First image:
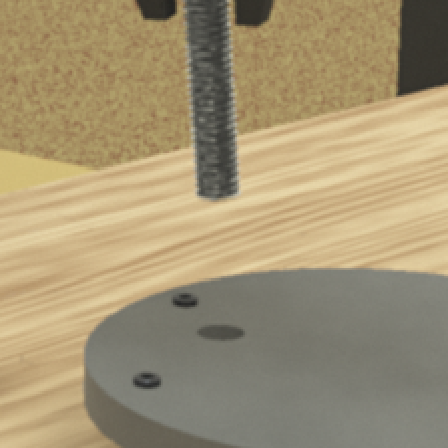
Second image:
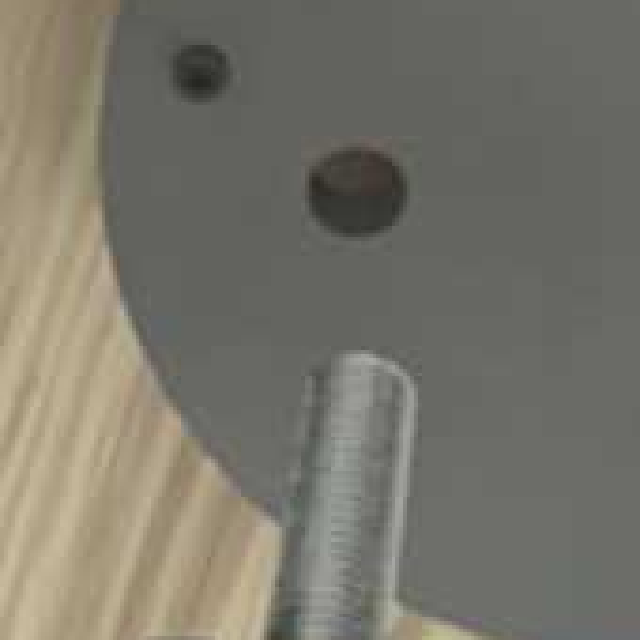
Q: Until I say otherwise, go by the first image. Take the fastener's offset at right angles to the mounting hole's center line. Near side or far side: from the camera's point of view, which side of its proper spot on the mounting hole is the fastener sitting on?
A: Near side
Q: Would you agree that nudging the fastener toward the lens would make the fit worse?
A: Yes
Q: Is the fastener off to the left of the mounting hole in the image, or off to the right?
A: It's off to the left.
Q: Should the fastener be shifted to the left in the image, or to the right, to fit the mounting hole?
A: It should be shifted to the right.
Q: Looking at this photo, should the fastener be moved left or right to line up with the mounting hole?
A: It should be moved right.
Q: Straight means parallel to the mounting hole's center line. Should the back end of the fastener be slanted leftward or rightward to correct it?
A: It should be slanted rightward.
